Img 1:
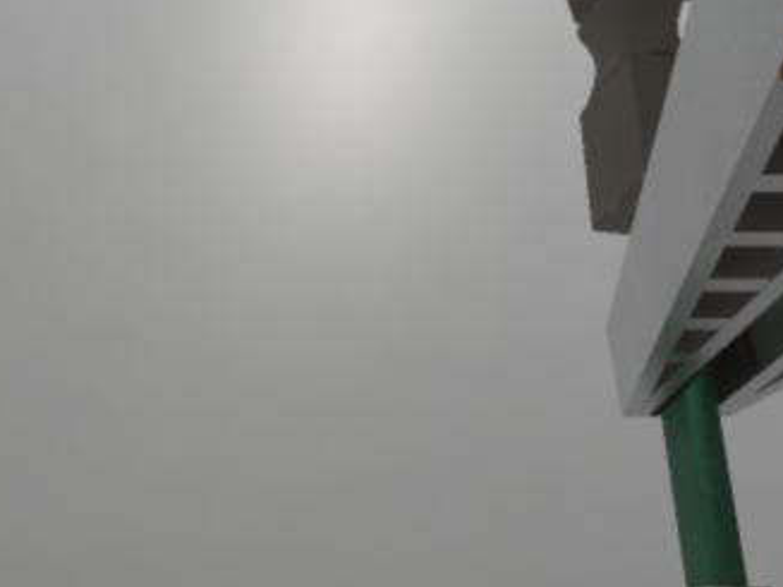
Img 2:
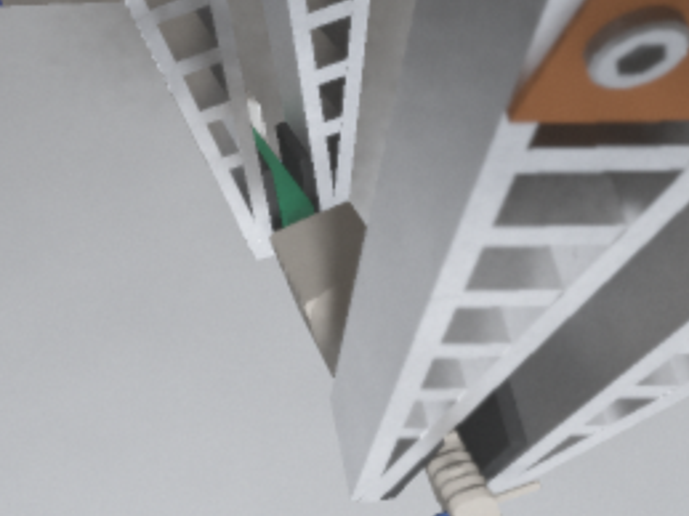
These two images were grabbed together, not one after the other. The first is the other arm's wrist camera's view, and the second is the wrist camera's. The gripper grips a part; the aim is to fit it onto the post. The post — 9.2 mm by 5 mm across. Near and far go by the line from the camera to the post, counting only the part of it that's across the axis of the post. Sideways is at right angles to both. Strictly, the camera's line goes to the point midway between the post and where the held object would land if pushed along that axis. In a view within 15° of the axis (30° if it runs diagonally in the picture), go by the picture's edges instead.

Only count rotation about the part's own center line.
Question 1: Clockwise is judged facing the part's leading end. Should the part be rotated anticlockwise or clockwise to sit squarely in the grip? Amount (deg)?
anticlockwise, 28°
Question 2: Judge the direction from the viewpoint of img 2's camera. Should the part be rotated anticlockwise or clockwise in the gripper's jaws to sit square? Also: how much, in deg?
clockwise, 28°
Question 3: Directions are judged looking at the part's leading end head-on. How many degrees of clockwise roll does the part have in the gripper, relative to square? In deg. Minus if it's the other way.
28
